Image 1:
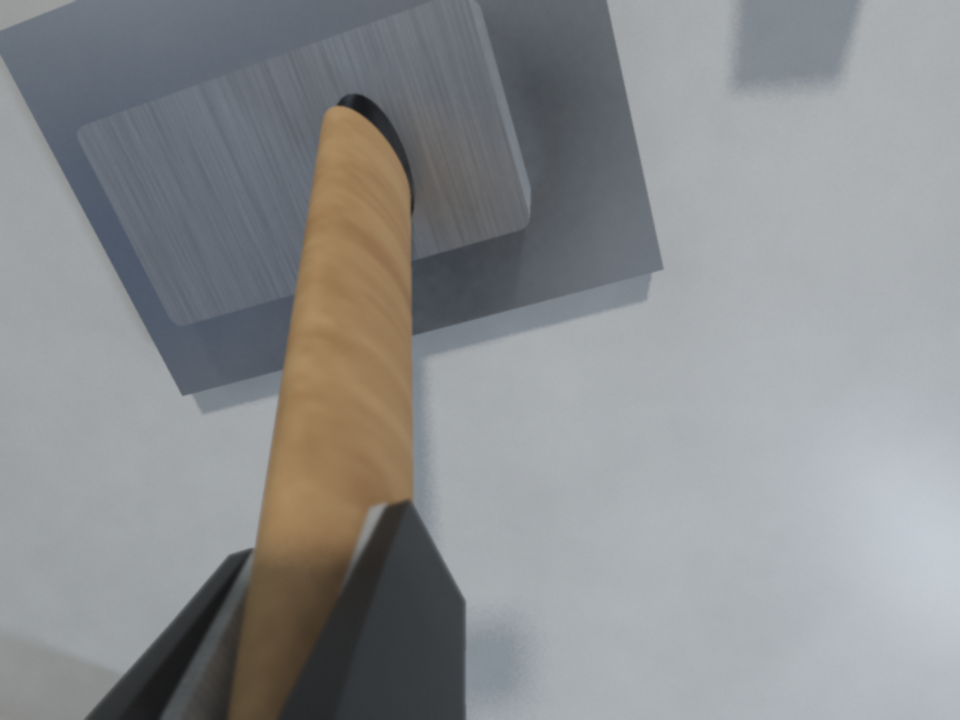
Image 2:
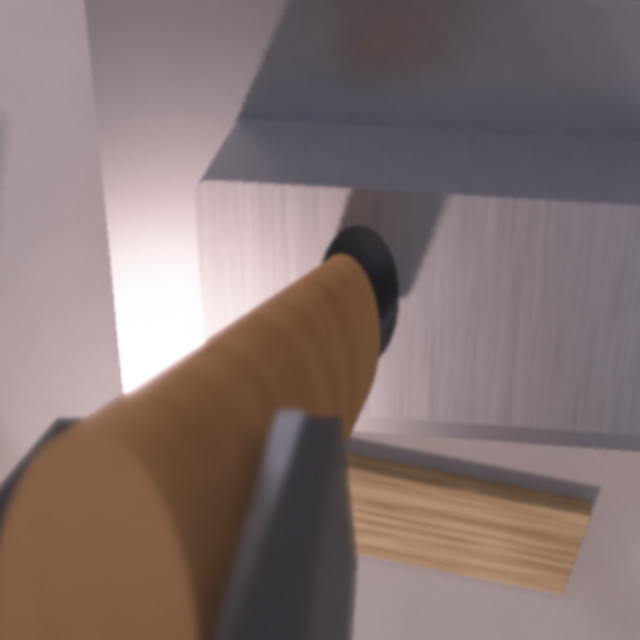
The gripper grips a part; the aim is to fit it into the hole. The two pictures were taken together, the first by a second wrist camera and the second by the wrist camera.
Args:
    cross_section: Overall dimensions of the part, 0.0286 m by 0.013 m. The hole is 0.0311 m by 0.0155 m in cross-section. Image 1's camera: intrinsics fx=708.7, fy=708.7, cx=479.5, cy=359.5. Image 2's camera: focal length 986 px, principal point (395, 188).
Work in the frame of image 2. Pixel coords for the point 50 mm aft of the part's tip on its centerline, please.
(292, 401)

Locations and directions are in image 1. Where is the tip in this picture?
(368, 166)

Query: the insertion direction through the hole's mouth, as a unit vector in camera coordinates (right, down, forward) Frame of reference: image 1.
[0.07, -0.42, 0.90]

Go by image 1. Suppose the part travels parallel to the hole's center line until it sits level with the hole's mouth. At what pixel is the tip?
(378, 158)

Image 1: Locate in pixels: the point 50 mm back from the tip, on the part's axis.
(357, 338)

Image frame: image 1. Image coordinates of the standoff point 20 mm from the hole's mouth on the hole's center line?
(352, 183)

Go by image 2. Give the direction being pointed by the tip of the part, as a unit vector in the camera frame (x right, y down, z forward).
[0.08, -0.02, 1.00]

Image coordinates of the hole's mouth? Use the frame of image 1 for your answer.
(373, 166)

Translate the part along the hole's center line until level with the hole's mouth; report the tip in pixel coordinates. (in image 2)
(350, 304)

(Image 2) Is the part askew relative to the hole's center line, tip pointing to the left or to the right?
right

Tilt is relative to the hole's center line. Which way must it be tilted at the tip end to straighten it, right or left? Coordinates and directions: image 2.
left

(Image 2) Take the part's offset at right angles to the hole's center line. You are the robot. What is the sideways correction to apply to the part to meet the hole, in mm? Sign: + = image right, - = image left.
+1.3 mm

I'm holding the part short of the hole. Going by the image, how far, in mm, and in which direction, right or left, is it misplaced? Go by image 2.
1.3 mm, left

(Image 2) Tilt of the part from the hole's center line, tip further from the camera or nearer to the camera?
further

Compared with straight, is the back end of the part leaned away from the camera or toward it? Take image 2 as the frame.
Toward the camera

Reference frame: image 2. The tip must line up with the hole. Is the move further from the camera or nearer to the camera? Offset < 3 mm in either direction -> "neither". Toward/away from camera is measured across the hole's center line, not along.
neither

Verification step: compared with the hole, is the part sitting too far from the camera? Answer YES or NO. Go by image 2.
YES

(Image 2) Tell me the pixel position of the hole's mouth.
(358, 299)

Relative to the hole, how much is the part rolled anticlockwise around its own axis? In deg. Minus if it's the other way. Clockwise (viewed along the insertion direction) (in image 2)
+5.5

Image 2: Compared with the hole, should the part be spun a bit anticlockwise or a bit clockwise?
clockwise

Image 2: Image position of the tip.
(343, 334)
